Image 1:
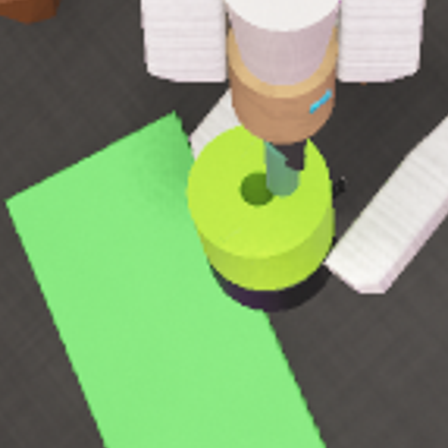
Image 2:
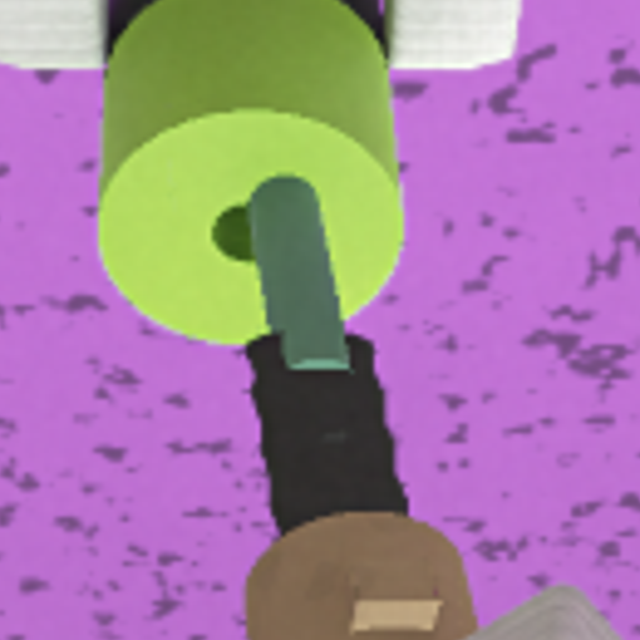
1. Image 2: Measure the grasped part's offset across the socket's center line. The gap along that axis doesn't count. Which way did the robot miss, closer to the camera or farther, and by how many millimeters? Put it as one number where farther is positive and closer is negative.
-2.5 mm
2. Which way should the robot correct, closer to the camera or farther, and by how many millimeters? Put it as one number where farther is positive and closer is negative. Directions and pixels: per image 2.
+2.5 mm
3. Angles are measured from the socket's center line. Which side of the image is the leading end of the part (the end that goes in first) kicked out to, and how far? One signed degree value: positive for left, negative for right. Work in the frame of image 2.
5°
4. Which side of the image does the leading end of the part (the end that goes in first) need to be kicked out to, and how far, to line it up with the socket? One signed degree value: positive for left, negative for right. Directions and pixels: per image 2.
-5°
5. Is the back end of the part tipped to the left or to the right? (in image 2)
right
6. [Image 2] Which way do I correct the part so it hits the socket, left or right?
left
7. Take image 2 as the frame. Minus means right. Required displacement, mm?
1.9 mm
